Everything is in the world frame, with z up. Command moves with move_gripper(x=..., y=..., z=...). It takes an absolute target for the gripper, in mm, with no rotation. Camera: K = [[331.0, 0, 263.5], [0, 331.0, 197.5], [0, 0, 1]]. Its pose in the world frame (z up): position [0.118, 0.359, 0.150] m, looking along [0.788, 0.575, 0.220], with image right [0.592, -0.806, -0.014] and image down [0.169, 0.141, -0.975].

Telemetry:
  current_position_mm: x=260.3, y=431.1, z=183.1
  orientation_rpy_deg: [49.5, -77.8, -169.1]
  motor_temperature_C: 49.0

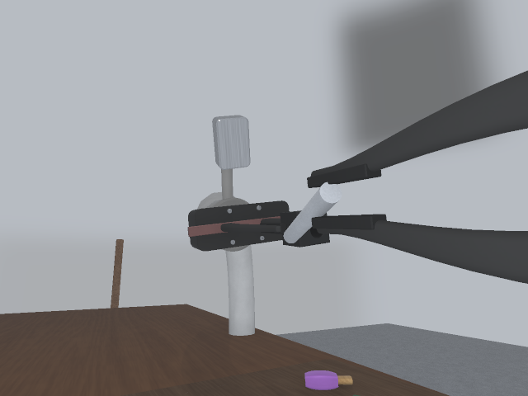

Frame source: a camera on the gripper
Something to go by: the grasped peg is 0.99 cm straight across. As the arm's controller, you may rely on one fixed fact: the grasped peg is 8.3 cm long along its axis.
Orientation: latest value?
[49.5, -77.8, -169.1]
